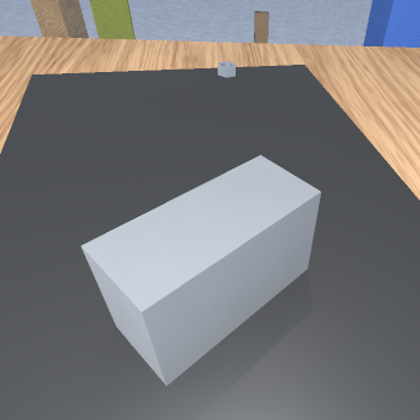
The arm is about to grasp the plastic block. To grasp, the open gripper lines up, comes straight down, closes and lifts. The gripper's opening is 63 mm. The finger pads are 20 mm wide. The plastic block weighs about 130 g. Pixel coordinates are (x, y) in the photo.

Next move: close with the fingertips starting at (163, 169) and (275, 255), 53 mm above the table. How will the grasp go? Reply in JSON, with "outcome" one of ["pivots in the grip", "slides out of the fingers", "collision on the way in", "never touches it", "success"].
{"outcome": "never touches it"}
